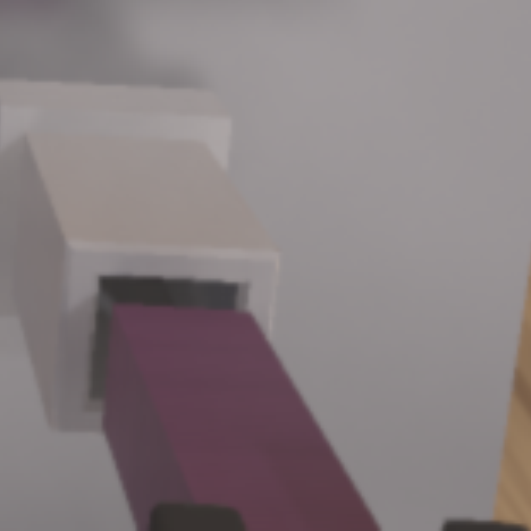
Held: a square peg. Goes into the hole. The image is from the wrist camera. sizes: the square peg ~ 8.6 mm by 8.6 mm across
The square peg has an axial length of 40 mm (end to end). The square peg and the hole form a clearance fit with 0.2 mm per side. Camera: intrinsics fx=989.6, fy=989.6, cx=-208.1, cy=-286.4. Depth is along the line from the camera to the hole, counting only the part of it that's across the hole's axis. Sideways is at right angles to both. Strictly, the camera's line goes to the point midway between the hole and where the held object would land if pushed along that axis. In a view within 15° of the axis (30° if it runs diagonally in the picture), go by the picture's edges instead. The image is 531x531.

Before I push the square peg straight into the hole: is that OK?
Yes. It's lined up and straight, so slide it straight in.
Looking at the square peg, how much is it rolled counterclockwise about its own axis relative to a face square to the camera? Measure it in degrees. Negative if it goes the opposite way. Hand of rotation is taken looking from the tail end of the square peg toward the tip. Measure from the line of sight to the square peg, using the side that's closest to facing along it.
-27
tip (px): (174, 366)
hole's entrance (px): (165, 347)
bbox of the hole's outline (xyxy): [90, 280, 241, 413]
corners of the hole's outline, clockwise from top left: (101, 280), (241, 287), (228, 413), (90, 405)
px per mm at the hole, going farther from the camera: 14.1
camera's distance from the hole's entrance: 8.0 cm
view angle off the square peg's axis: 43°
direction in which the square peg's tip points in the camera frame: [0.02, -0.13, 0.99]
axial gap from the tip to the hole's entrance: 1.6 mm
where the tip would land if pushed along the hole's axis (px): (165, 347)
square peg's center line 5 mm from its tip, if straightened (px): (204, 433)
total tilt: 0°
